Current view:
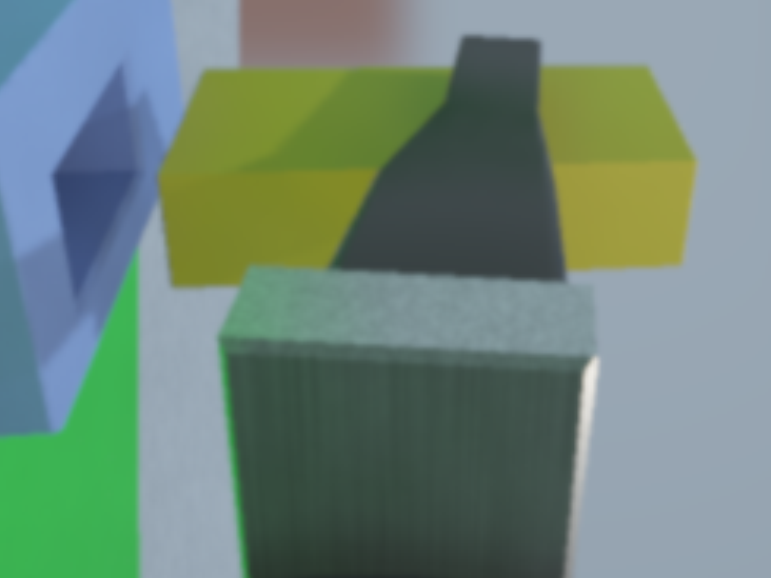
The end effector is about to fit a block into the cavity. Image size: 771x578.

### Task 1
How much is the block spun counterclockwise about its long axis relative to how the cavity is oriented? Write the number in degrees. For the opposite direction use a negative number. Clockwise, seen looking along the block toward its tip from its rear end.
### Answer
0
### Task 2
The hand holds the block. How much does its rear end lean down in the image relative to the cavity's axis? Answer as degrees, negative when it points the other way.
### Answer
0
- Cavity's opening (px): (105, 173)
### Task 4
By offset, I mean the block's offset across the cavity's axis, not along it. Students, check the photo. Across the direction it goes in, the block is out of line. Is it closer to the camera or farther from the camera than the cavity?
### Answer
Farther
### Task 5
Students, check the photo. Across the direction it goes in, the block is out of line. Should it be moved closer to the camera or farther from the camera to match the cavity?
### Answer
Closer
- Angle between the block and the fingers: 99°
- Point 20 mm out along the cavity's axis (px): (261, 169)
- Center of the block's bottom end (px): (187, 171)
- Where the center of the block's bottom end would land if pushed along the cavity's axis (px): (120, 172)
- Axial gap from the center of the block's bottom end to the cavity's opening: 8.9 mm
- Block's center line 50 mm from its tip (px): (537, 162)
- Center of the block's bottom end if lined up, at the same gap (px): (176, 171)
